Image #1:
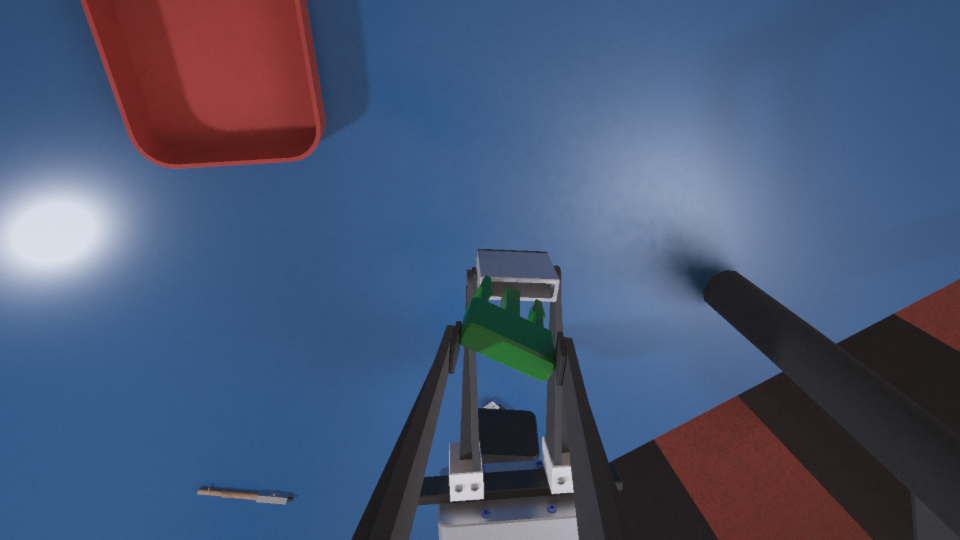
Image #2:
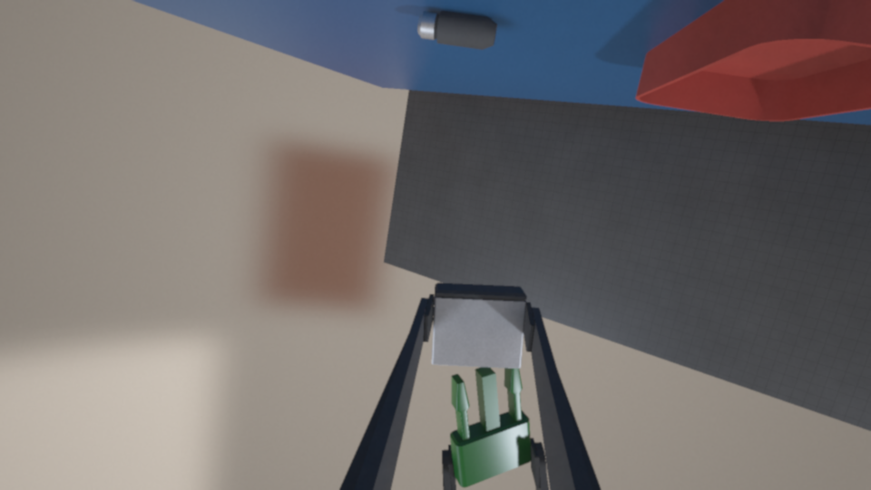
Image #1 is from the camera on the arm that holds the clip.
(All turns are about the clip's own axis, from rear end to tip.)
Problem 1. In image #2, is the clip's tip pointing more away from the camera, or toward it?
toward

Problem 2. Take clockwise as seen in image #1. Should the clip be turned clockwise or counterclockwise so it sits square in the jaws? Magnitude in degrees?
counterclockwise, 21°
